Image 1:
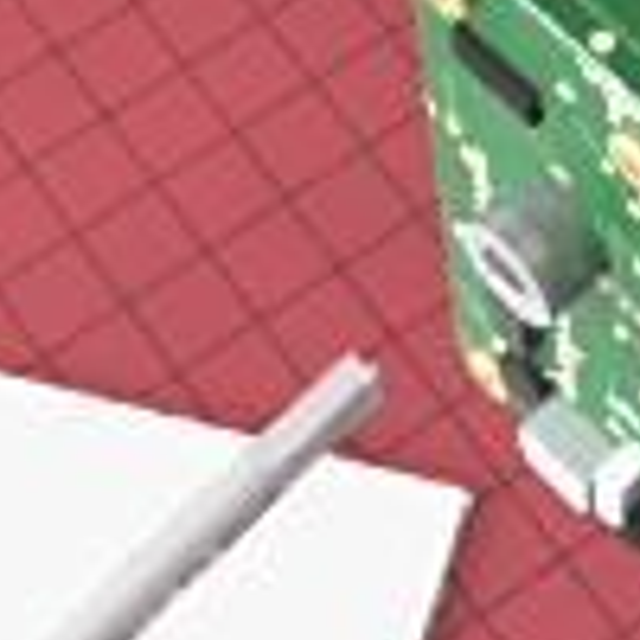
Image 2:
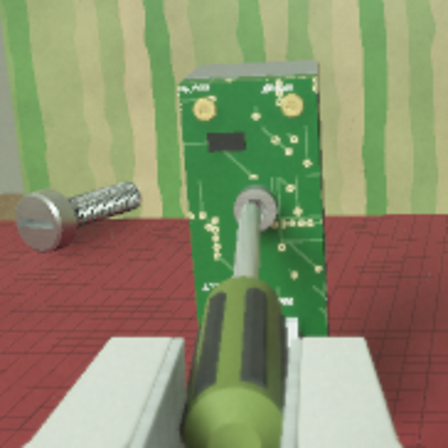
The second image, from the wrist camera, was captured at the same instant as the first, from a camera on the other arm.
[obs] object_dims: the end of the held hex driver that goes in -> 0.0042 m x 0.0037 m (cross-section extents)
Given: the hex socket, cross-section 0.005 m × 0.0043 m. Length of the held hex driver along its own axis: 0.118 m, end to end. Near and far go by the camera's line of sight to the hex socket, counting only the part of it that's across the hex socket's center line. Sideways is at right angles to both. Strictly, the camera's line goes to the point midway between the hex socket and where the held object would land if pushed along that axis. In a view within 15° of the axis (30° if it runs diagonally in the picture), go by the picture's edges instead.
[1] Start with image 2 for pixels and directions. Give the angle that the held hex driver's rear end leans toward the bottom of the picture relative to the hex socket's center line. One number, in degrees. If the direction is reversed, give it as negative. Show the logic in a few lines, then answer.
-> Tip at (250, 211)
50 mm back along its center line: (246, 277)
If it were straight, that would be at (232, 273)
The difference has a component of 3.5 px toward the bottom of the picture
At about 5.87 px/mm, that's 3.5 / 5.87 = 0.6 mm
Its rear end leans asin(0.6 / 50) = 1° that way, so its tip points toward the top of the picture
=> 1
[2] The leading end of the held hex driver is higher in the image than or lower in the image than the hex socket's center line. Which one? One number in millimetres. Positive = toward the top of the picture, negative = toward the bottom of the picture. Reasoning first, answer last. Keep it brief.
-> Tip at (250, 211), hex socket at (255, 210)
Gap along the axis ≈ 12.7 mm
Pushed straight in, it lands at (253, 199)
Its miss has a component of 10.8 px toward the top of the picture
Scale that way ≈ 4.54 px/mm
Offset = 10.8 / 4.54 = 2.4 mm
=> 2.4
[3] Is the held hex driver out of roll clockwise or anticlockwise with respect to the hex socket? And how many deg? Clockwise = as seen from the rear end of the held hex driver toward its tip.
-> Unclear from this view: probably between 9° clockwise and 21° anticlockwise. I'd look again from closer, or from another side.
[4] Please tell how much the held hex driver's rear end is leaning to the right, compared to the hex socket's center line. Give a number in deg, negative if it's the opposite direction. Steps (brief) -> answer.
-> Tip at (250, 211)
50 mm back along its center line: (246, 277)
If it were straight, that would be at (232, 273)
The difference has a component of 13.9 px to the right
At about 6.05 px/mm, that's 13.9 / 6.05 = 2.3 mm
Its rear end leans asin(2.3 / 50) = 3° that way, so its tip points to the left
=> 3
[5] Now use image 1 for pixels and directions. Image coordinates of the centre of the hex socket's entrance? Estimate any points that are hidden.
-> (504, 275)
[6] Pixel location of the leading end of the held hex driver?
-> (368, 373)
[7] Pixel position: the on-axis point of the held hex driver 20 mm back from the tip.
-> (157, 574)
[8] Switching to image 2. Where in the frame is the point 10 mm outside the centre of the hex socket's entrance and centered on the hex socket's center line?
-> (252, 220)
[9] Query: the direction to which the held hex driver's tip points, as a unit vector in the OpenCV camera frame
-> [-0.05, -0.34, 0.94]
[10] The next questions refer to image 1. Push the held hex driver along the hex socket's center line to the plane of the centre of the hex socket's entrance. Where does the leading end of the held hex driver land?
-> (501, 257)
